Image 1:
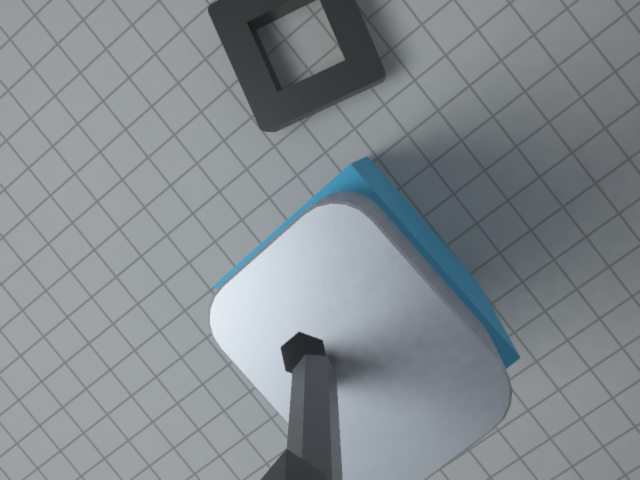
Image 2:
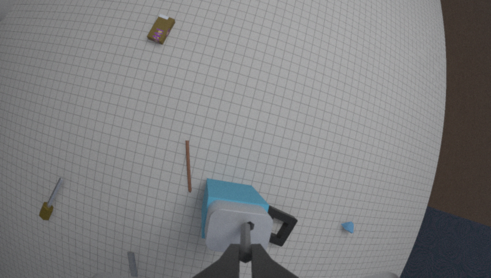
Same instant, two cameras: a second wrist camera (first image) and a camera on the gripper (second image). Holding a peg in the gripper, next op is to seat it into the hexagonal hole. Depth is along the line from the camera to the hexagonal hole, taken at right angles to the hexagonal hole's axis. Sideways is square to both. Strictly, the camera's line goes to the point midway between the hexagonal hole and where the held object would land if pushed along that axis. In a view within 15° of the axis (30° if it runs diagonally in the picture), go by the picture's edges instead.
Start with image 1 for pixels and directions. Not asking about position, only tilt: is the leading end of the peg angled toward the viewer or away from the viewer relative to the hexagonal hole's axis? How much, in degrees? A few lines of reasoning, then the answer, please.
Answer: Leading end at [314, 372]
20 mm back along its center line: [314, 435]
If it were straight, that would be at [297, 417]
The difference has a component of 10.9 px away from the viewer
At about 6.17 px/mm, that's 10.9 / 6.17 = 1.8 mm
Its rear end leans asin(1.8 / 20) = 5° that way, so its leading end points toward the viewer
Final answer: 5° toward
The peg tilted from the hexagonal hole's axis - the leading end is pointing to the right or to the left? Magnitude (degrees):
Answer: 9° left
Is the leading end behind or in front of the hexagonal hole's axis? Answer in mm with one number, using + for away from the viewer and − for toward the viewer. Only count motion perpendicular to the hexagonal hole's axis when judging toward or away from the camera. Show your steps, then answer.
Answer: Image 1: leading end at [314, 372], hexagonal hole at [304, 355]
Image 2: leading end at [245, 226], hexagonal hole at [249, 226]
Let g be the gap along the axis, d the offset away from image 1's camera, and s the offset to the right in image 1
s ≈ 2.9 mm
In image 1 it looks 2.0 mm out along the axis: 0.34 g + 0.94 d - 0.03 s = 2.0
In image 2 it looks -1.0 mm out along the axis: 0.45 g - 0.89 d - 0.13 s = -1.0
Solving: g = 1.8 mm, d = 1.6 mm
Final answer: 1.6
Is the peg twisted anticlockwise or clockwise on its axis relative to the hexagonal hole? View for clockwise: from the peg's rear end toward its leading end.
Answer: anticlockwise
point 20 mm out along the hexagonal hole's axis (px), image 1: [285, 397]
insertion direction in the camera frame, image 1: [0.13, -0.14, 0.98]
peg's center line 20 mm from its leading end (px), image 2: [245, 237]
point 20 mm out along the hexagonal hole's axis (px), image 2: [254, 237]
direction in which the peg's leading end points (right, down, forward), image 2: [0.00, 0.00, 1.00]
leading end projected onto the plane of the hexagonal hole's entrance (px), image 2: [245, 225]
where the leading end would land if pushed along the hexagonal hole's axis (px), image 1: [315, 369]
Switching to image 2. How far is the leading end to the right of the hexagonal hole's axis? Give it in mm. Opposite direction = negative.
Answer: -2.7
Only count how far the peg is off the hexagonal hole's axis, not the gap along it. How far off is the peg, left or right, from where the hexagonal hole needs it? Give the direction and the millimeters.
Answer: 2.7 mm left
